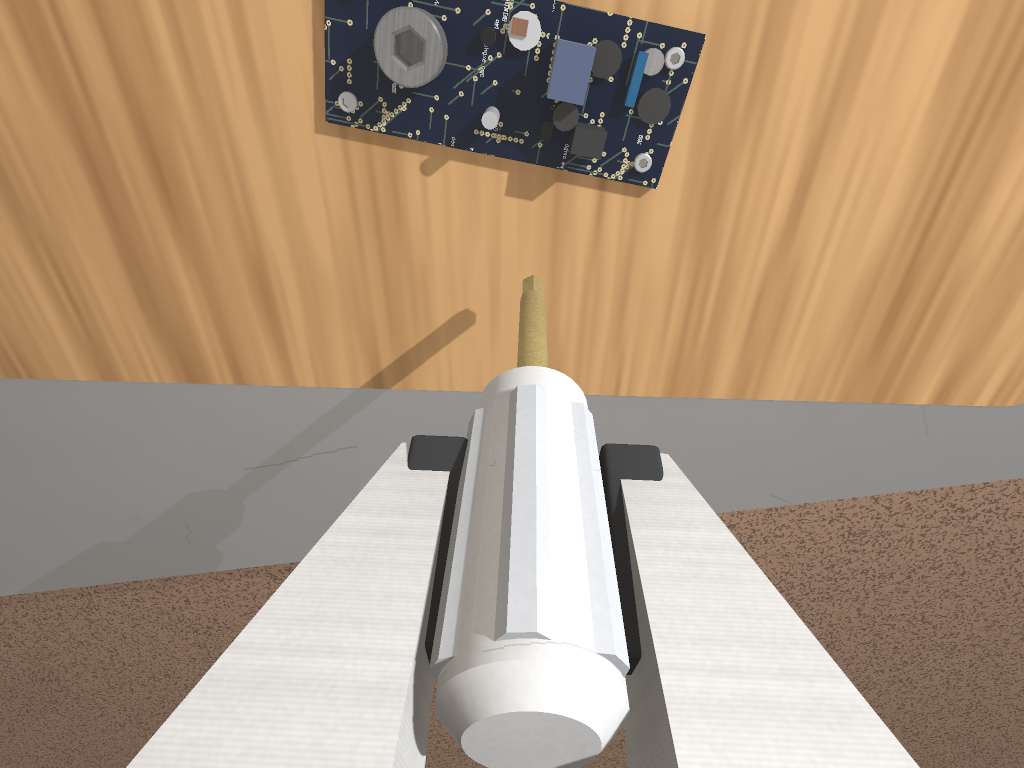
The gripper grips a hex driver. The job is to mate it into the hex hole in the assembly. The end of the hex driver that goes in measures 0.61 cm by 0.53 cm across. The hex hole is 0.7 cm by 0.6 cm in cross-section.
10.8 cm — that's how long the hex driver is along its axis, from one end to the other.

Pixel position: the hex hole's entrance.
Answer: (407, 48)
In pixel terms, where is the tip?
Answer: (532, 285)
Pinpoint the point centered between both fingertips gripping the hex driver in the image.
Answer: (534, 452)
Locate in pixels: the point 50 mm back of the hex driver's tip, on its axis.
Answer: (532, 396)
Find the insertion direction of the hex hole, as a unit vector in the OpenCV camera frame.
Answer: [0.03, -0.56, 0.83]
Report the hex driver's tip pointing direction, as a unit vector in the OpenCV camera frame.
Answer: [0.03, -0.56, 0.83]
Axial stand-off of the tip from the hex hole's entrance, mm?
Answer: Can't tell exactly from nearly end-on: probably 0 to 9 mm. A look from the side would help.
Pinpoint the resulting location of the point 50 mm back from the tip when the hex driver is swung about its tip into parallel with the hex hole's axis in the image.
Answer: (532, 396)
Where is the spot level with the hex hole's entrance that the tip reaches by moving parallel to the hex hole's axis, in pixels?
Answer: (532, 283)
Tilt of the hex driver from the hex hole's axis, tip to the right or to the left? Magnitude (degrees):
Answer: 0 degrees
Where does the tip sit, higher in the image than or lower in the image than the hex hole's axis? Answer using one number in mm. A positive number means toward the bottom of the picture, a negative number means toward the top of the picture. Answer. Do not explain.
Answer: 52.2
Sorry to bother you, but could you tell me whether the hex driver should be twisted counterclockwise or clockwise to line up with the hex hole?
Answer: Clockwise
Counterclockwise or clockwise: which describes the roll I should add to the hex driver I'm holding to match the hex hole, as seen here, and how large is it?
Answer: Clockwise, 9°.
